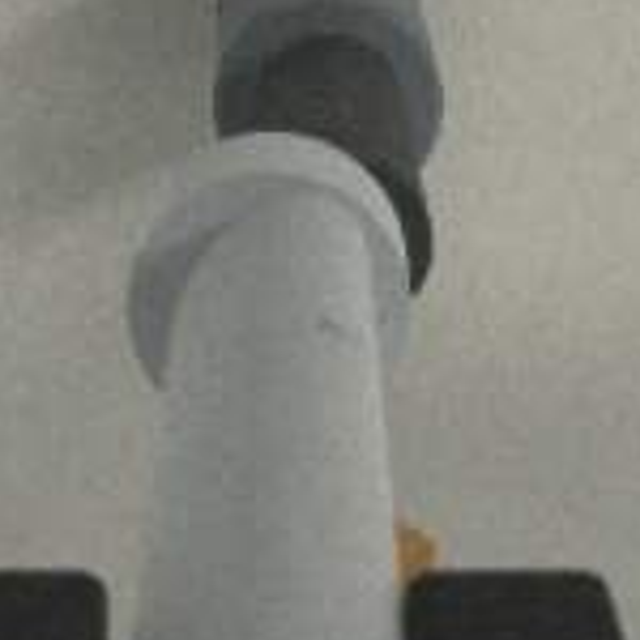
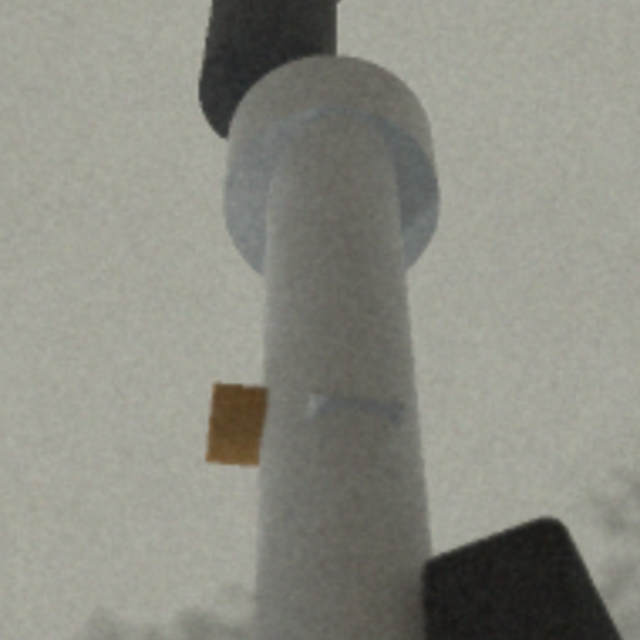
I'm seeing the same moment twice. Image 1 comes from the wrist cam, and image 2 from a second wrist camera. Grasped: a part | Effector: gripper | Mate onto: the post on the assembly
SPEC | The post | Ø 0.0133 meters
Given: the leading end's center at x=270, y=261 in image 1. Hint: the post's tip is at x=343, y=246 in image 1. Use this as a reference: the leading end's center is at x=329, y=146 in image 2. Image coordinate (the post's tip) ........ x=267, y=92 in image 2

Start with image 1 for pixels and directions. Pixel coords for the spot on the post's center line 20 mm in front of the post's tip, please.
x=353, y=341
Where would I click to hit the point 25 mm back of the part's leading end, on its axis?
x=266, y=388
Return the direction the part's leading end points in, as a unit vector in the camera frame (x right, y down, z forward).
[0.01, -0.33, 0.94]
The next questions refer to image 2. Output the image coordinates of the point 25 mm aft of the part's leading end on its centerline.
x=334, y=297
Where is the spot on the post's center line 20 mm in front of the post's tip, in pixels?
x=259, y=193
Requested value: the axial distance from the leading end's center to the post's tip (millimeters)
11.1 mm
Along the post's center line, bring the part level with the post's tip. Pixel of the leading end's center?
x=330, y=93
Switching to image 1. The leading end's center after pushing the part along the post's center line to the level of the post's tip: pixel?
x=269, y=213
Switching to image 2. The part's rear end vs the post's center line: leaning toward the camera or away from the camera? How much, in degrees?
Away, 1 degree
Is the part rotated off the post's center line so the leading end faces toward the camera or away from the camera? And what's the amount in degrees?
Toward, 1 degree
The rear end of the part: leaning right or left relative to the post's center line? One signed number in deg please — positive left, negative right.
-1
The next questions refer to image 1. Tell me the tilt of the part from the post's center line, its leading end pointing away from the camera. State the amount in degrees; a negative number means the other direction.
+1
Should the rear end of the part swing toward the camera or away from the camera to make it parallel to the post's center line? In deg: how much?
Away, 1 degree
